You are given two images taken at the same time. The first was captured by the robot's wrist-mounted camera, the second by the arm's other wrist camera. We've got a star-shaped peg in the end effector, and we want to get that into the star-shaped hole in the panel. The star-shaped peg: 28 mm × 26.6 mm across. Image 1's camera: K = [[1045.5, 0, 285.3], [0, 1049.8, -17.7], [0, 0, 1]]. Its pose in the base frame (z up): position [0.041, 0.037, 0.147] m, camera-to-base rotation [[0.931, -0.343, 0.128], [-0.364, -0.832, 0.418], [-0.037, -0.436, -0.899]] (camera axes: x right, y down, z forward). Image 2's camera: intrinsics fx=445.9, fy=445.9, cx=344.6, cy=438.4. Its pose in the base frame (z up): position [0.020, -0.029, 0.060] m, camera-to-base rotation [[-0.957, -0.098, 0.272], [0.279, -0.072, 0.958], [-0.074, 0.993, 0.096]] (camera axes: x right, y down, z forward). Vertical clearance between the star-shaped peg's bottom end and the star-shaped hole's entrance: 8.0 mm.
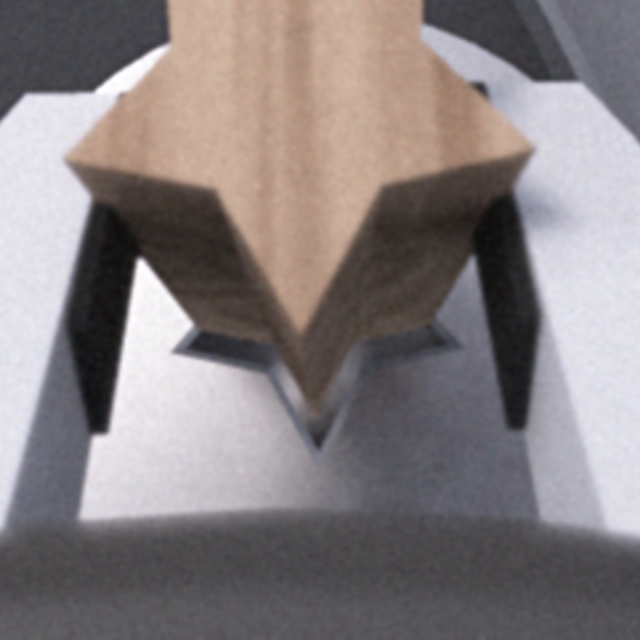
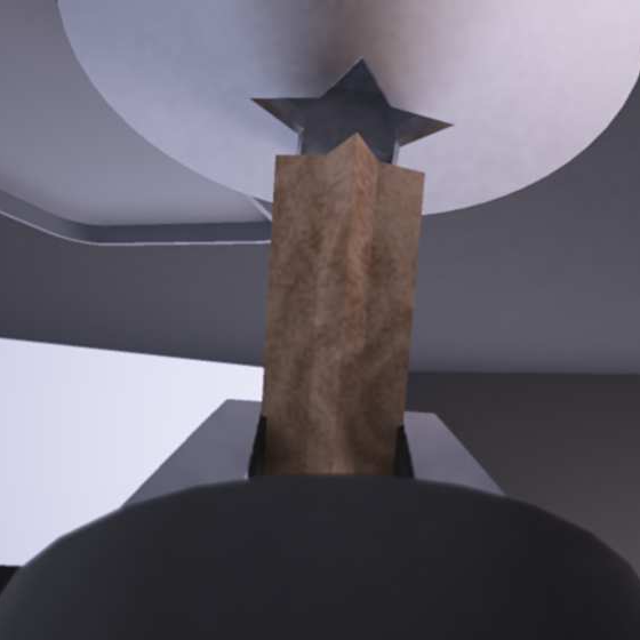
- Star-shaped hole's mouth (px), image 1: [315, 300]
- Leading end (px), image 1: [312, 287]
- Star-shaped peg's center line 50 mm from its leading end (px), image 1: [303, 173]
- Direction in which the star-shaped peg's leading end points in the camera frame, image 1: [0.04, 0.44, 0.90]
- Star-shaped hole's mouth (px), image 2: [351, 131]
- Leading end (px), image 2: [349, 175]
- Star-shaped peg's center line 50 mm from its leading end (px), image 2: [331, 430]
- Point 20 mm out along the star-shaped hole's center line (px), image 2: [343, 238]
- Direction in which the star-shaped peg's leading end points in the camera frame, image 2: [0.07, -0.99, -0.10]
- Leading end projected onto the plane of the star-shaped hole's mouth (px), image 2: [352, 132]
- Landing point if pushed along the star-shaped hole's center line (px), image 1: [313, 298]
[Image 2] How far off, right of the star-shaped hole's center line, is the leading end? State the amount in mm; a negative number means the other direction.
0.2
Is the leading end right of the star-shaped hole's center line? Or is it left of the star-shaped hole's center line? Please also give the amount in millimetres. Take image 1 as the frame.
Left, 0.3 mm
